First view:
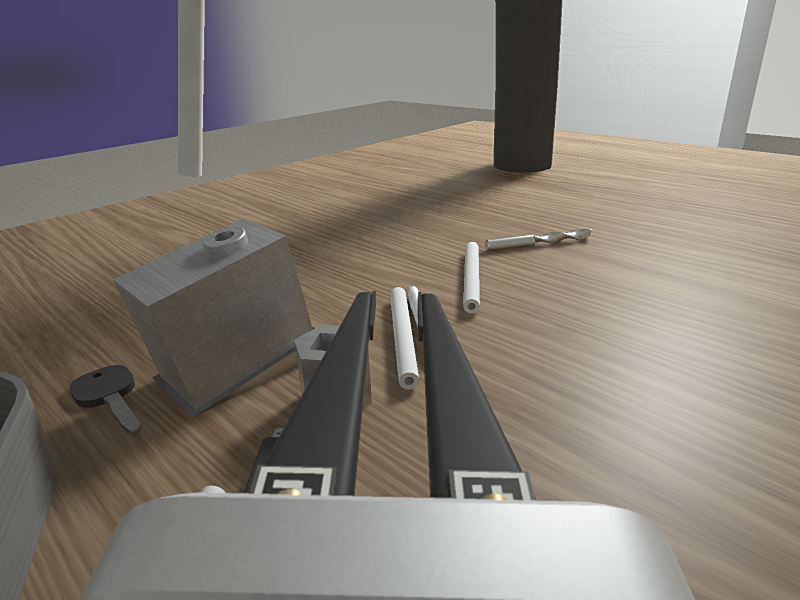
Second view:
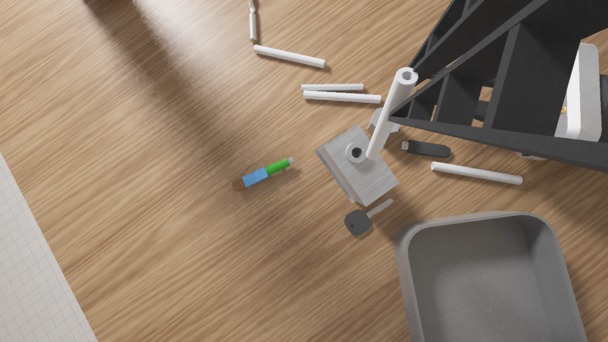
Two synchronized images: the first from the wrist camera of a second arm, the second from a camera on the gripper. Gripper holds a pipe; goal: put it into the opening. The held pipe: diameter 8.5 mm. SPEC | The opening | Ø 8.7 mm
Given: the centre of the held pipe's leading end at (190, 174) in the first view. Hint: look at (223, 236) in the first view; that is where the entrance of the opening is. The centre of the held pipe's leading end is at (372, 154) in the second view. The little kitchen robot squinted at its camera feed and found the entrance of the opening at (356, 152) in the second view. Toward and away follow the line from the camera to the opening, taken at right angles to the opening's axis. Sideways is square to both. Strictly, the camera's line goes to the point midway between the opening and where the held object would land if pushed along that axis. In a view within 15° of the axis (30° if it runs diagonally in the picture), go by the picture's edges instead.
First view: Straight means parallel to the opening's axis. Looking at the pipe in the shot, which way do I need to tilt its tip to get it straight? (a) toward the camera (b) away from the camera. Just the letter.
b
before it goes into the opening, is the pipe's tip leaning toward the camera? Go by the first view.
yes
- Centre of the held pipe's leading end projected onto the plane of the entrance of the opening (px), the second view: (361, 156)
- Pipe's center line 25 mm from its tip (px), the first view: (190, 105)
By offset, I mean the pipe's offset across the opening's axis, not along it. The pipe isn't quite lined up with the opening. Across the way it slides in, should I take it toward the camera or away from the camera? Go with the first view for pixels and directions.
away
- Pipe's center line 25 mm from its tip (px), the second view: (378, 139)
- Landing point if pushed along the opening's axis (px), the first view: (214, 241)
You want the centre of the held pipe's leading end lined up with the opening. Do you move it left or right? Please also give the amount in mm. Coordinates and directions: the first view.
4.1 mm right
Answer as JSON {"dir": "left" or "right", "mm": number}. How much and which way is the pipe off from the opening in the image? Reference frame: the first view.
{"dir": "left", "mm": 4.1}
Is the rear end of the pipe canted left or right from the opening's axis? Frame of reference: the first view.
Right
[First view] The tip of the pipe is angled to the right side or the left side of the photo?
It is angled to the left side.
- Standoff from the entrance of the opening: 29.0 mm
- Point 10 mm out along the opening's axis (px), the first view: (215, 213)
